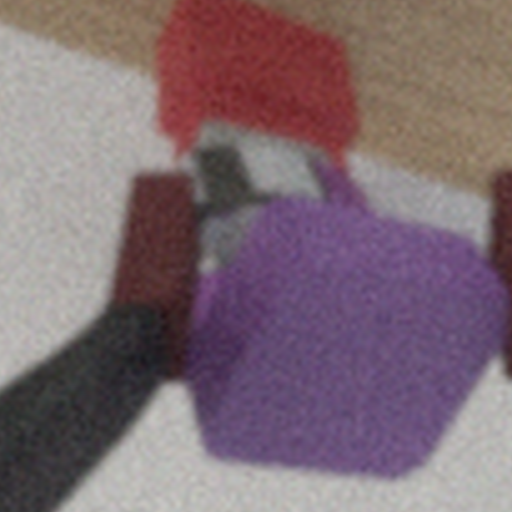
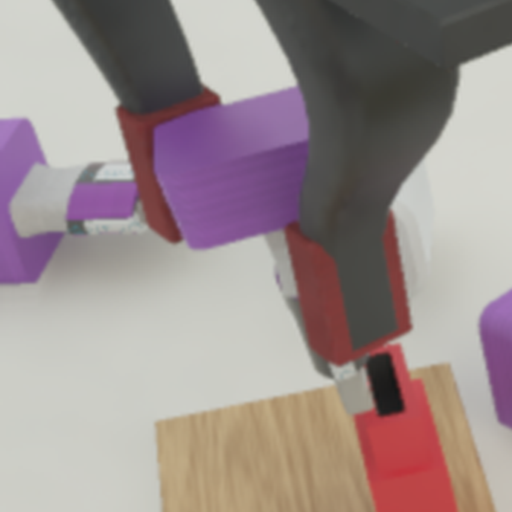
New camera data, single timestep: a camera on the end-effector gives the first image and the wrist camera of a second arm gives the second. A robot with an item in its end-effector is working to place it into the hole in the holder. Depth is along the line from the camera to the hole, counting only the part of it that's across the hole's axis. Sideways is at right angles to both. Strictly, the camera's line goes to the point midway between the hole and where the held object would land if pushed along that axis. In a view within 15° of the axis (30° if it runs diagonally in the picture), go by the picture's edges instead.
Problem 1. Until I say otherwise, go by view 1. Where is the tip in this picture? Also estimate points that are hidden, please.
[260, 147]
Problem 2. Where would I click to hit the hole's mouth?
[263, 170]
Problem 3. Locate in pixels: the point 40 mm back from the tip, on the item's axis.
[350, 356]
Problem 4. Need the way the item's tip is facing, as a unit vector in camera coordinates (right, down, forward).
[-0.28, -0.58, 0.76]
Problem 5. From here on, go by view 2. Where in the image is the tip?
[355, 389]
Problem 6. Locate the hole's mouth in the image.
[384, 383]
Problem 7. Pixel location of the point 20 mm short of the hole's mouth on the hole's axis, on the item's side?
[356, 276]
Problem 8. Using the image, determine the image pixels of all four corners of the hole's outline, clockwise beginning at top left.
[362, 356], [390, 350], [407, 412], [377, 418]
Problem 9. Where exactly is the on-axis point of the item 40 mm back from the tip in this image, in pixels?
[261, 150]
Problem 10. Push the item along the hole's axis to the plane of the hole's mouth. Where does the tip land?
[358, 398]
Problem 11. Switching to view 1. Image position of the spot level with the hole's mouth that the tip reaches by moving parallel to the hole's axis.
[259, 139]
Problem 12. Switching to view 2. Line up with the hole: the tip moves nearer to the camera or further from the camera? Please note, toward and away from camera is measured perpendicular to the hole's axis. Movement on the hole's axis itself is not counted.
Further
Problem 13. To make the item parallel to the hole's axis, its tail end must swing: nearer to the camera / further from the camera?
Nearer
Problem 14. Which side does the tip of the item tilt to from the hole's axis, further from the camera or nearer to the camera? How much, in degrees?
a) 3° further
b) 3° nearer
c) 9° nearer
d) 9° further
c
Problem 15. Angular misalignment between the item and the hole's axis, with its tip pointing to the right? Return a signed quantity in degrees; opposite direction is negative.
5
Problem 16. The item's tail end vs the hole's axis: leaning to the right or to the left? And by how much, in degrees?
Left, 5°
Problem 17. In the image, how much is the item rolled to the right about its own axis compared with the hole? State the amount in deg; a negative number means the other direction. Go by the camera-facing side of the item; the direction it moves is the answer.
1
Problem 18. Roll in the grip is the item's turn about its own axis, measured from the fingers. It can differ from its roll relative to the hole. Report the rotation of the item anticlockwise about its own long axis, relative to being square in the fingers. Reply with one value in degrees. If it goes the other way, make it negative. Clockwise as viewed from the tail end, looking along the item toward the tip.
-27
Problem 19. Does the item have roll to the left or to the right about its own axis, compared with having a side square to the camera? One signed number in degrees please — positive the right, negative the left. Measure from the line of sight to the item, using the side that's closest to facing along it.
-3
